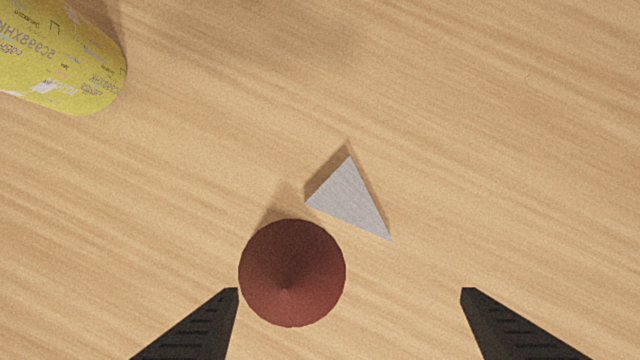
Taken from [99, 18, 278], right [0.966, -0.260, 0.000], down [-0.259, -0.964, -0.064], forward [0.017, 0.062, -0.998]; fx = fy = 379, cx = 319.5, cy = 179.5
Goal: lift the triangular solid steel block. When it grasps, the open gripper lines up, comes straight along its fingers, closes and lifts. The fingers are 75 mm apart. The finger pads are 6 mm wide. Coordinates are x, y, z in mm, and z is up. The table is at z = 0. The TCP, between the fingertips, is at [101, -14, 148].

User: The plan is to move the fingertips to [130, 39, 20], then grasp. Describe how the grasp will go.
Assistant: The fingers miss it, and close on air.

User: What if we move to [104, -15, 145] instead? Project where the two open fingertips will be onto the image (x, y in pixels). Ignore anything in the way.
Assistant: [248, 292] and [465, 291]
